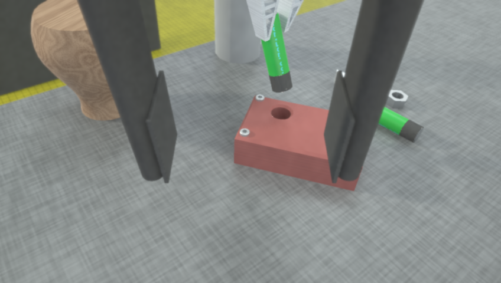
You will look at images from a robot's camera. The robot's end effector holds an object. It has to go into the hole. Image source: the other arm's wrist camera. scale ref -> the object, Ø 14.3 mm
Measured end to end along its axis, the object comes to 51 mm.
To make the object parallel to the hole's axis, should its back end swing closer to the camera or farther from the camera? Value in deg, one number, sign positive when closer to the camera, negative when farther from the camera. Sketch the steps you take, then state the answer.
If it were straight, the object would be seen about 56° from end-on
It's seen about 69° from end-on
Its back end leans 69 - 56 = 13° farther from the camera, so its bottom points closer to the camera
Final answer: 13

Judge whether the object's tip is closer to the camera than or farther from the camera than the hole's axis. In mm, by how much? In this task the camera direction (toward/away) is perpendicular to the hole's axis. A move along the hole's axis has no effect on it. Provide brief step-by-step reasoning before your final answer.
Bottom at [282, 88], hole at [281, 111]
Gap along the axis ≈ 21.3 mm
Pushed straight in, it lands at [279, 112]
Its miss has a component of 1.4 px closer to the camera
Scale that way ≈ 0.84 px/mm
Offset = 1.4 / 0.84 = 1.7 mm
Final answer: closer, 1.7 mm

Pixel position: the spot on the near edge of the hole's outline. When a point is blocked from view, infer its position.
[280, 117]

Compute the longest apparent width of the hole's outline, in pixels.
20 px

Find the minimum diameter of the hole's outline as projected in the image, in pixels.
12 px

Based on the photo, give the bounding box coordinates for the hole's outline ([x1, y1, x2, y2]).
[271, 105, 291, 118]

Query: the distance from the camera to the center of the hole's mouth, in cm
27.4 cm

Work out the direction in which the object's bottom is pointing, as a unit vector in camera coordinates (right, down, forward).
[0.23, 0.85, 0.47]

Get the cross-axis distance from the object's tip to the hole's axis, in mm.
2.0 mm
